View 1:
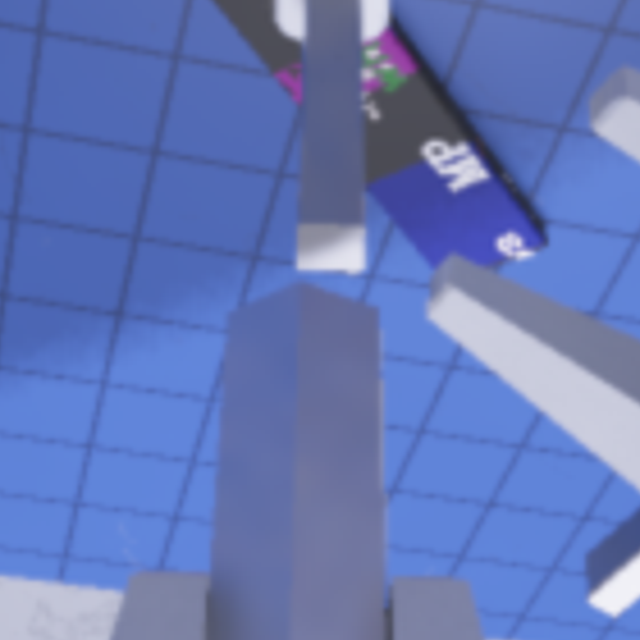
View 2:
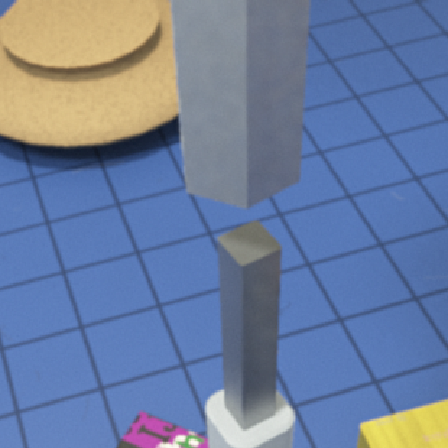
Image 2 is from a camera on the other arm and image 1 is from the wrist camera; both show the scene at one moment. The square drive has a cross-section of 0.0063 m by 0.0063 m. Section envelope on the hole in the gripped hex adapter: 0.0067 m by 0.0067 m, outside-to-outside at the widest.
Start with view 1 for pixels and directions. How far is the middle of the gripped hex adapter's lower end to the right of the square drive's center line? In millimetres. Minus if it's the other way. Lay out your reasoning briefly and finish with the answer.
Leading end at (306, 335), square drive at (330, 248)
Gap along the axis ≈ 10.8 mm
Pushed straight on, it lands at (308, 247)
Its miss has a component of 22.0 px left
Scale that way ≈ 10.52 px/mm
Offset = 22.0 / 10.52 = 2.1 mm
=> -2.1
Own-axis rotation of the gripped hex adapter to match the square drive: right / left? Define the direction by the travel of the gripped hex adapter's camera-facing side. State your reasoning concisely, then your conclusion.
Across its leading end, its midline runs from (231, 337) to (380, 333)
Matched to the square drive, that would run from (231, 333) to (380, 337)
So it's rolled about 5° left
=> right
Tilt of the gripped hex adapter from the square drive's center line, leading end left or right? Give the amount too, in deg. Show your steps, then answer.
Leading end at (306, 335)
20 mm back along its center line: (301, 524)
If it were straight, that would be at (301, 524)
The difference has a component of 0.0 px left
At about 12.27 px/mm, that's 0.0 / 12.27 = 0.0 mm
Its tail end leans asin(0.0 / 20) = 0° that way
=> 0°
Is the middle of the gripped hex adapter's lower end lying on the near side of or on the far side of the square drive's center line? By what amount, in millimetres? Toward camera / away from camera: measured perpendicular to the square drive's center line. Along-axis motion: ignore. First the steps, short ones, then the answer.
View 1: leading end at (306, 335), square drive at (330, 248)
View 2: leading end at (239, 167), square drive at (249, 242)
Let g be the gap along the axis, d the offset away from view 1's camera, and s the offset to the right in view 1
s ≈ -2.1 mm
In view 1 it looks 7.9 mm out along the axis: 0.73 g + 0.68 d + 0.01 s = 7.9
In view 2 it looks 9.0 mm out along the axis: 0.72 g - 0.37 d - 0.59 s = 9.0
Solving: g = 10.8 mm, d = 0.0 mm
=> 0.0 mm
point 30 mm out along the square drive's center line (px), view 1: (327, 516)
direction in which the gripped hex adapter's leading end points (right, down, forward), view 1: [0.01, -0.72, 0.70]
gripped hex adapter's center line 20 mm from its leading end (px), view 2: (237, 12)
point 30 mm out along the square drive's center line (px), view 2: (248, 29)
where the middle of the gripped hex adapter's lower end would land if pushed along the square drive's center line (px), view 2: (240, 233)
